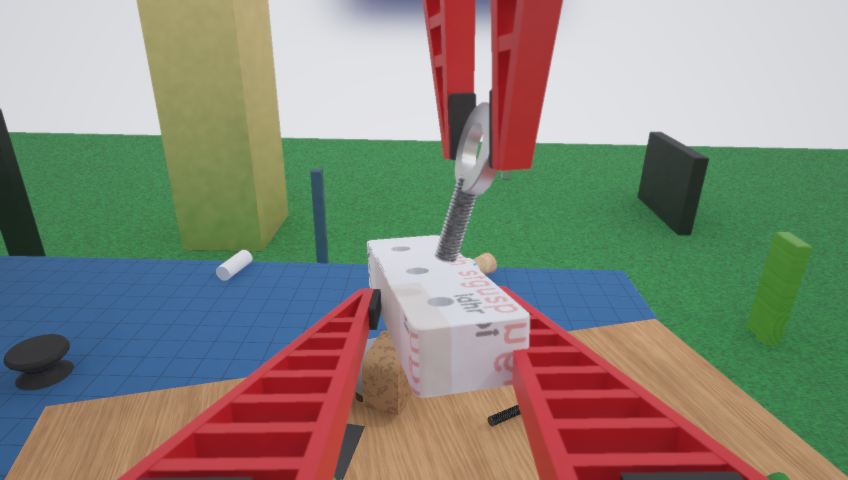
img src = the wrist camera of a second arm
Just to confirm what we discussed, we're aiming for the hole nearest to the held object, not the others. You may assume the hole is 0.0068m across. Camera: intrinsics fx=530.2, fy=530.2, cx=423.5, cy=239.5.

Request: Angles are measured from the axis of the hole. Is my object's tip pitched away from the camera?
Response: Yes.
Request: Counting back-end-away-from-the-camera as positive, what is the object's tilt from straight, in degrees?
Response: -5.3 degrees
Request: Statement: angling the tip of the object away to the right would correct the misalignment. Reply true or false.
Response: true
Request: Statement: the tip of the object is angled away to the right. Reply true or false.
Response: false
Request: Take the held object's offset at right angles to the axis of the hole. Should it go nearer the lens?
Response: Yes
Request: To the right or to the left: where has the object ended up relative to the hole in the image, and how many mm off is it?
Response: To the right, 1.3 mm
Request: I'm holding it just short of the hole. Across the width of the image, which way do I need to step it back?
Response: To the left.
